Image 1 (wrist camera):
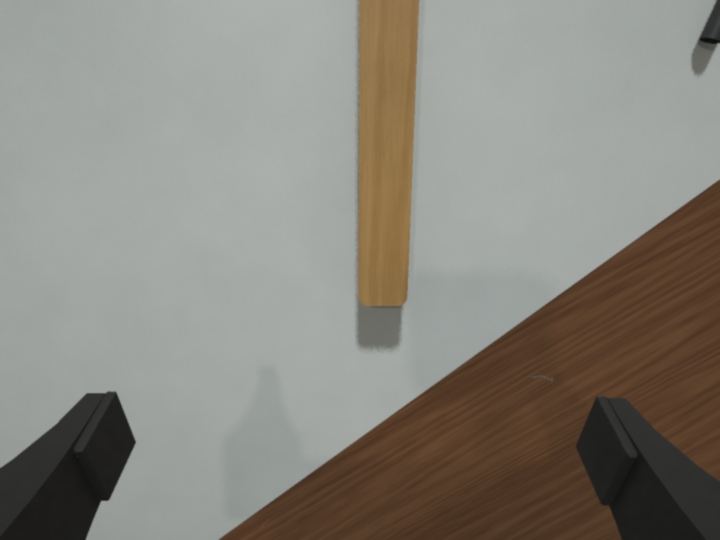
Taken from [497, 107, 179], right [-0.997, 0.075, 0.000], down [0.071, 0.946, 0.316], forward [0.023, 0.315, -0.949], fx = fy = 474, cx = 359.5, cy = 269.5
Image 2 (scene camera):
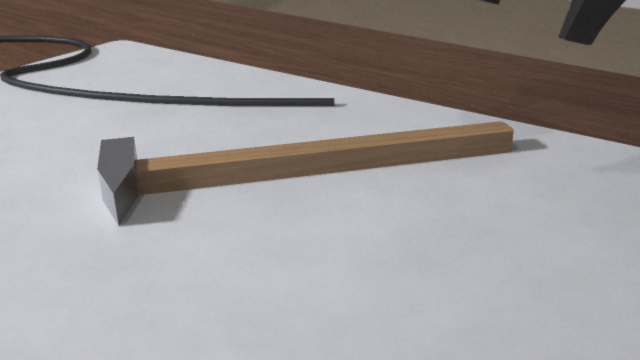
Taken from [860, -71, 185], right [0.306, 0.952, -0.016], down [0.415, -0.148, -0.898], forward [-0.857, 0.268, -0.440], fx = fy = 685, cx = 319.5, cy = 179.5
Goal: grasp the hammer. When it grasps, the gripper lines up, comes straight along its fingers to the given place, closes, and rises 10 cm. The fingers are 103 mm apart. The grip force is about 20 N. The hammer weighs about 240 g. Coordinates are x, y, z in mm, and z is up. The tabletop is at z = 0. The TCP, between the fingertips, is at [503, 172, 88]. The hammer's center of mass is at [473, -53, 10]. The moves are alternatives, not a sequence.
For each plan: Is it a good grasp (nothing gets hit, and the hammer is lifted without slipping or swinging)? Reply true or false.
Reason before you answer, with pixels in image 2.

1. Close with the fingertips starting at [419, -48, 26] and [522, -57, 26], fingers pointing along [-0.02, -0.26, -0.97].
Open fingertips: [152, 114] and [153, 180]
Their height above the table: 26 mm
Way in: clear.
Between the pads: nothing. They close 9 mm short of it.
Answer: false

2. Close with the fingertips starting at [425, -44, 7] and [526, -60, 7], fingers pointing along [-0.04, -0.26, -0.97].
Open fingertips: [163, 142] and [154, 216]
Their height above the table: 7 mm
Way in: clear.
The fingers overlap it by 10 mm from their tips.
Width at the pads: 19 mm
Once gripped, the pads press on it head-on.
Weight: about 240 g
Center of mass: [156, 170]
The pads can hold that.
Answer: true

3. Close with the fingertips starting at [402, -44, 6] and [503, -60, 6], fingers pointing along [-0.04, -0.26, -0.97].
Open fingertips: [159, 131] and [150, 198]
Their height above the table: 6 mm
Way in: clear.
The fingers overlap it by 11 mm from their tips.
Width at the pads: 17 mm
Once gripped, the pads press on it head-on.
Weight: about 240 g
Center of mass: [156, 170]
The pads can hold that.
Answer: true
